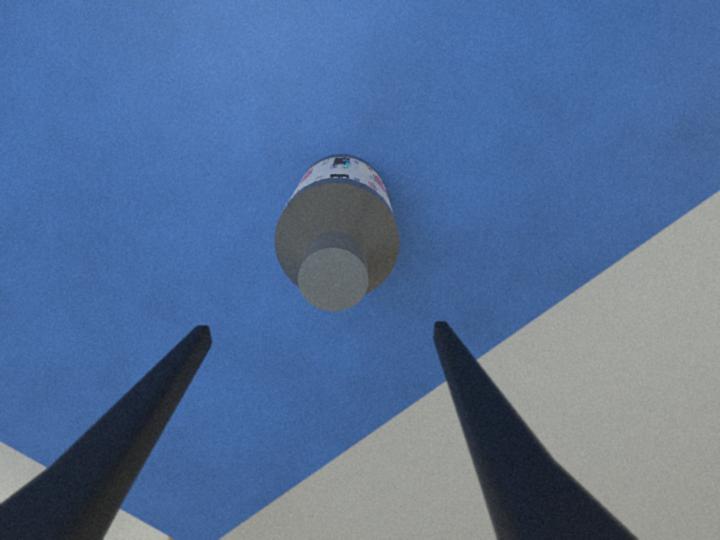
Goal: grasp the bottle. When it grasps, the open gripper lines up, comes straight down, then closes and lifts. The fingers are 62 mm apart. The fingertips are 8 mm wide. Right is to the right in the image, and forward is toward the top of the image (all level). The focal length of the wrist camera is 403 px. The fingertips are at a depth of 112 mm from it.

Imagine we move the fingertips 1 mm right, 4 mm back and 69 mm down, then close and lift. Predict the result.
It's held firmly, and lifts cleanly.
